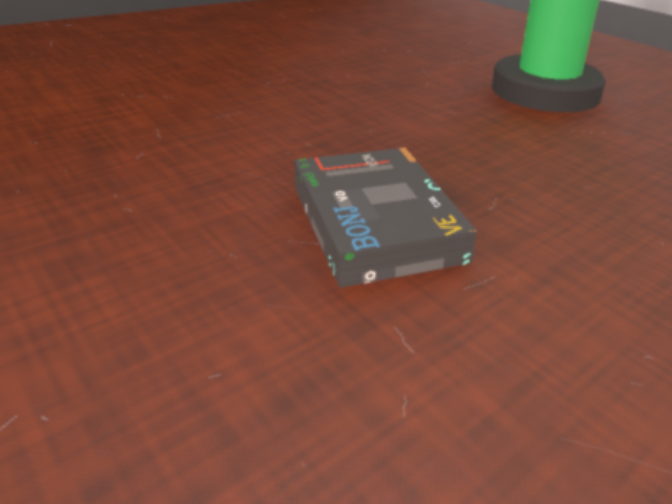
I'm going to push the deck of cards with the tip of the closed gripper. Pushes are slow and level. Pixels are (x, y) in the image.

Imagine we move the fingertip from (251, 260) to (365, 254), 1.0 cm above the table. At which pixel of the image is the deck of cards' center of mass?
(377, 207)

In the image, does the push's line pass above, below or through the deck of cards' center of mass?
Below it

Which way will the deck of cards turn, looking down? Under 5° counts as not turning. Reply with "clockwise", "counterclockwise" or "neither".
counterclockwise
